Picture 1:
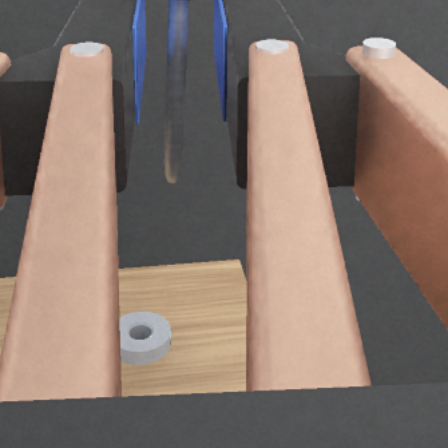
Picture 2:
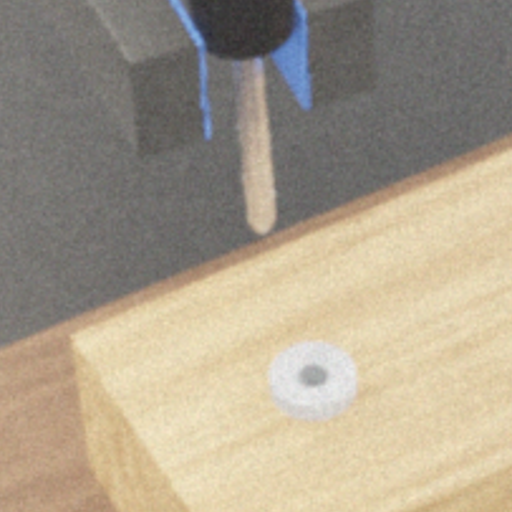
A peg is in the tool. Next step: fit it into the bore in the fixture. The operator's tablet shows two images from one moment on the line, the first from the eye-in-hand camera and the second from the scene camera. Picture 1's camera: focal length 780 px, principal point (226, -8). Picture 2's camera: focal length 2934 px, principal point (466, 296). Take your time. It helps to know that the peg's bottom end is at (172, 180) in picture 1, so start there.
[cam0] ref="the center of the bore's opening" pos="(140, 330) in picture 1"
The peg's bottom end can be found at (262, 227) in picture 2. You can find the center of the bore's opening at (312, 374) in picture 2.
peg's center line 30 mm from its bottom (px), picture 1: (177, 42)
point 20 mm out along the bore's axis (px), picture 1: (140, 249)
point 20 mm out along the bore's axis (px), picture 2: (307, 285)
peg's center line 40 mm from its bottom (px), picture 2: (243, 27)
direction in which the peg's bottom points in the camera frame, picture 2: [0.01, 0.65, 0.76]
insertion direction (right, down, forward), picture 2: [0.00, 0.68, 0.73]
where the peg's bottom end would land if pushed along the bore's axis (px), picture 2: (274, 390)
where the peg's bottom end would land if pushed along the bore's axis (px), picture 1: (171, 328)

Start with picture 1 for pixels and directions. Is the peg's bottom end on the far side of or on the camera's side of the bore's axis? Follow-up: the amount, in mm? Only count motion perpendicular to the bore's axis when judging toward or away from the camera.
0 mm

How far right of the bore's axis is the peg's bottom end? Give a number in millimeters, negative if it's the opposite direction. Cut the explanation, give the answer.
7

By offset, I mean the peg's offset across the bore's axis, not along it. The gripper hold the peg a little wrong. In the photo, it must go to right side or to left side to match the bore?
Left side

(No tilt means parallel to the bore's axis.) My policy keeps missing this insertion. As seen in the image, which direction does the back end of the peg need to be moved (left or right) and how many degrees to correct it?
Left, 2 degrees

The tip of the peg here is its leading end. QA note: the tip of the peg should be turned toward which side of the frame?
Right

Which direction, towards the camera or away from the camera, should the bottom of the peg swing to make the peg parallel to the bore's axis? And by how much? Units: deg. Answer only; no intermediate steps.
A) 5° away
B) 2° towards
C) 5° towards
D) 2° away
D

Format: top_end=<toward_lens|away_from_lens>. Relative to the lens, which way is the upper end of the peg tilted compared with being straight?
top_end=away_from_lens
